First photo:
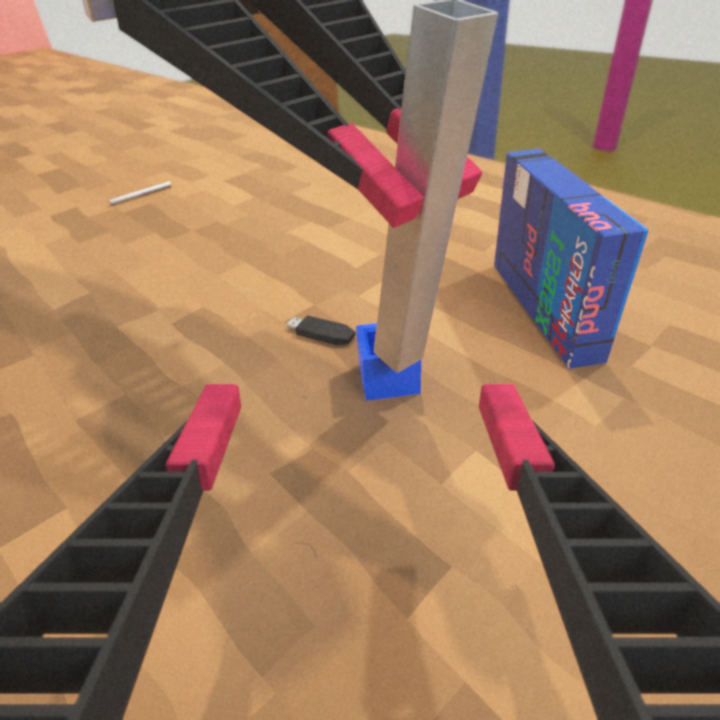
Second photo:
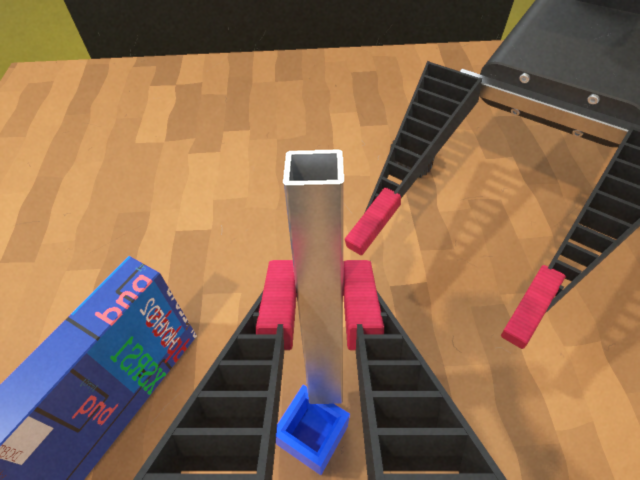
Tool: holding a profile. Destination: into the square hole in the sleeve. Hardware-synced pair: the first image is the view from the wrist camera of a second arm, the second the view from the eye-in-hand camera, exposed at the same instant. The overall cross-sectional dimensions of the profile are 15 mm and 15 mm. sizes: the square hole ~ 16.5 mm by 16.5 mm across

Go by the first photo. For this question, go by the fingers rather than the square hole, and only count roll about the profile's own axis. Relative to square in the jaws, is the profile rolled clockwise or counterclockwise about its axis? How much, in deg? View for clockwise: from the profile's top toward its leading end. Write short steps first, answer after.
Across its leading end, its midline runs from [386, 343] to [410, 365]
Square in the fingers, that would run from [386, 343] to [410, 365]
So it's rolled about 0°
=> 0°

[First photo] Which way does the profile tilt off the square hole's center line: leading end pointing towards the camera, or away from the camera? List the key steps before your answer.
If it were straight, the profile would be seen about 51° from end-on
It's seen about 45° from end-on
Its top leans 51 - 45 = 6° towards the camera, so its leading end points away from the camera
=> Away

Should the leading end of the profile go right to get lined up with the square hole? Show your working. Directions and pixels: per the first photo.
Leading end at [398, 354], square hole at [387, 338]
Gap along the axis ≈ 3.5 mm
Pushed straight in, it lands at [398, 360]
Its miss has a component of 10.5 px right
Scale that way ≈ 2.37 px/mm
Offset = 10.5 / 2.37 = 4.4 mm
=> No

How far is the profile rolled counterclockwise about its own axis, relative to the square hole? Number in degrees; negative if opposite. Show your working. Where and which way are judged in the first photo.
Across its leading end, its midline runs from [386, 343] to [410, 365]
Matched to the square hole, that would run from [395, 341] to [401, 367]
So it's rolled about 32° counterclockwise
=> 32

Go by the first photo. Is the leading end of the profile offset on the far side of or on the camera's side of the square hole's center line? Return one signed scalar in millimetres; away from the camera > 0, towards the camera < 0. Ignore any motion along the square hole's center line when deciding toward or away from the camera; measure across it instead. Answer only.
-15.1

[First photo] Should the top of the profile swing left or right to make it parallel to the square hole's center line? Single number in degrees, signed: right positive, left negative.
-7

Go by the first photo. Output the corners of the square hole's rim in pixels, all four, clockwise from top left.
[366, 329], [402, 325], [409, 347], [371, 352]

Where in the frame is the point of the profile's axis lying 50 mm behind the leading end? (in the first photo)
[415, 251]

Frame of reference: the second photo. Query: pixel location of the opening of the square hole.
[311, 423]

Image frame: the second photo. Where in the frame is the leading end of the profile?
[325, 387]

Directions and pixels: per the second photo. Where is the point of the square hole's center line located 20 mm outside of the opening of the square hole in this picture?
[309, 410]

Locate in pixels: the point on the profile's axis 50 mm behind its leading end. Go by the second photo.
[322, 322]

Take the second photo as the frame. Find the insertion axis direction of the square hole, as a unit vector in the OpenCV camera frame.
[0.01, 0.59, 0.81]

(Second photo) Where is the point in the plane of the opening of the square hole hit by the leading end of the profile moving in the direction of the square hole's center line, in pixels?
[325, 390]

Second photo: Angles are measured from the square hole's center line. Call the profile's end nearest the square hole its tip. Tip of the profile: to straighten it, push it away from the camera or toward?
Away

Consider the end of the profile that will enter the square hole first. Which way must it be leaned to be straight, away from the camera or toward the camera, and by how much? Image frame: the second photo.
Away from the camera, 10°

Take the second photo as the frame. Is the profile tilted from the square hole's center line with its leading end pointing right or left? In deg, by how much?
Right, 1°
